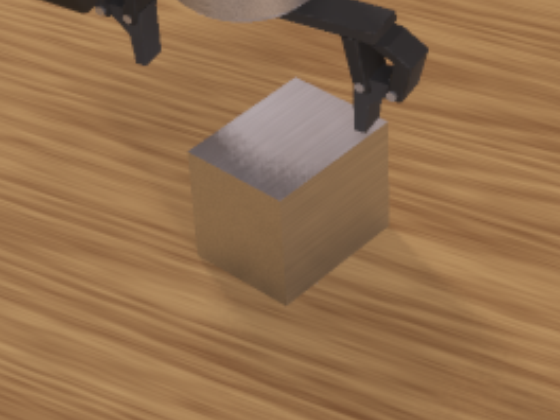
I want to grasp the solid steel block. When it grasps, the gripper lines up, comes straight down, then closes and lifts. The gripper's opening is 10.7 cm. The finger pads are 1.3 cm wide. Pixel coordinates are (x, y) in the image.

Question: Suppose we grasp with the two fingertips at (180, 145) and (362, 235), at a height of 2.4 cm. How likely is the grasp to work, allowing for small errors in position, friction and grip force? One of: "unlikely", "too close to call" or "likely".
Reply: too close to call
